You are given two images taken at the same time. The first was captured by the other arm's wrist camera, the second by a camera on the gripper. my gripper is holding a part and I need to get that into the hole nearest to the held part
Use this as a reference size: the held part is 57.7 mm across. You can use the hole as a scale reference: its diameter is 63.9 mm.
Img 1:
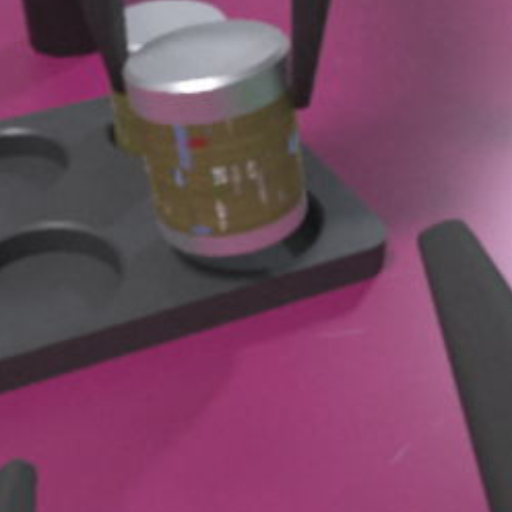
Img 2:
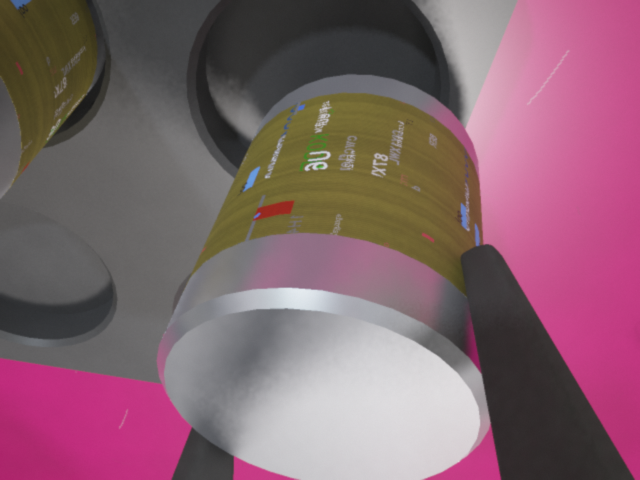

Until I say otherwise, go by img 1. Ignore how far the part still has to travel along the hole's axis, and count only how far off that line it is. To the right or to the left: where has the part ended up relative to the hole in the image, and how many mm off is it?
To the left, 4 mm

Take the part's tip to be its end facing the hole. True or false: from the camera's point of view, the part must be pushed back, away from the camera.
True

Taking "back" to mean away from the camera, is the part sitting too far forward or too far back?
too far forward

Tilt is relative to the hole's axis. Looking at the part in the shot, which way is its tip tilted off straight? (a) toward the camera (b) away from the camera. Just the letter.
a

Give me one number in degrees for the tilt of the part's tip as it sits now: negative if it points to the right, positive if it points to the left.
-7°

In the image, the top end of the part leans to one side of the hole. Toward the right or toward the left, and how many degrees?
Toward the left, 7°
